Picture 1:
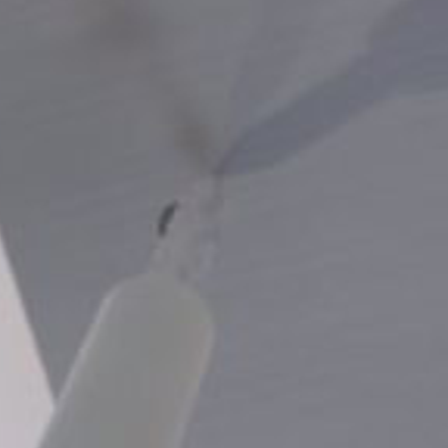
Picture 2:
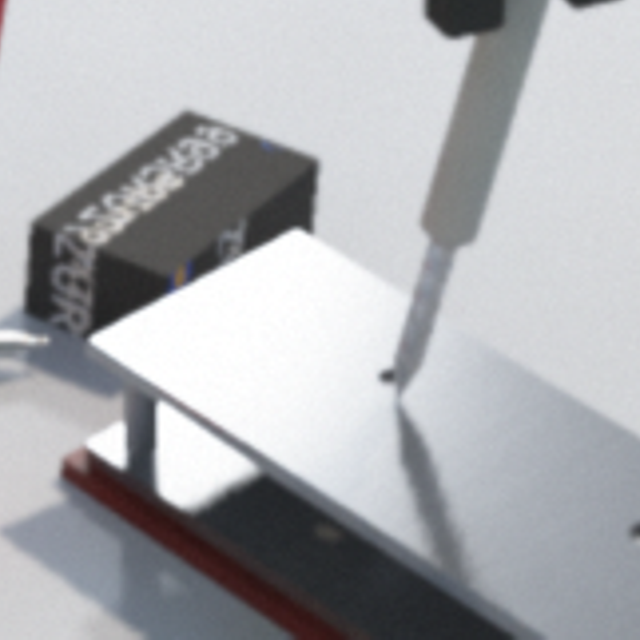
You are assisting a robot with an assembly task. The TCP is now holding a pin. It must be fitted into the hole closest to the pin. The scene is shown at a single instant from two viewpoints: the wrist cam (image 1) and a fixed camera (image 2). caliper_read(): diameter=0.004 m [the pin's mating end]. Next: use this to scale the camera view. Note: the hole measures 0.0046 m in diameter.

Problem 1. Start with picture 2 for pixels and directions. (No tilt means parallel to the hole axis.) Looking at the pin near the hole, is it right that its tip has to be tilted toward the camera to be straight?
No

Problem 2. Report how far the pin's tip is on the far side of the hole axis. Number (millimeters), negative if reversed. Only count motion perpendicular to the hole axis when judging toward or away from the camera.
-4.9

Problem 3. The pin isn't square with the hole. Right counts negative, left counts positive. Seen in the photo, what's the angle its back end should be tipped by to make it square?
13°

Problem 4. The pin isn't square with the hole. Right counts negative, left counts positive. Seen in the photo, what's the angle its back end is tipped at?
-13°
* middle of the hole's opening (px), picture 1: (185, 225)
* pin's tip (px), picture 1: (215, 177)
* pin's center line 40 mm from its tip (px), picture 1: (119, 419)
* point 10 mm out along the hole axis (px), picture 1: (193, 283)
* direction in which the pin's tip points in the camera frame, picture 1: [0.26, -0.55, 0.79]
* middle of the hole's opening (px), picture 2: (394, 377)
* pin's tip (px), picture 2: (397, 398)
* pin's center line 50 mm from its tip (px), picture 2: (492, 83)
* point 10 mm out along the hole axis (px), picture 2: (397, 317)
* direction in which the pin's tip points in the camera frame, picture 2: [-0.22, 0.91, 0.37]
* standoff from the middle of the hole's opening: 0.2 mm
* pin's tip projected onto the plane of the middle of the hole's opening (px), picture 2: (396, 399)
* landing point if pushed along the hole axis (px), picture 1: (215, 176)
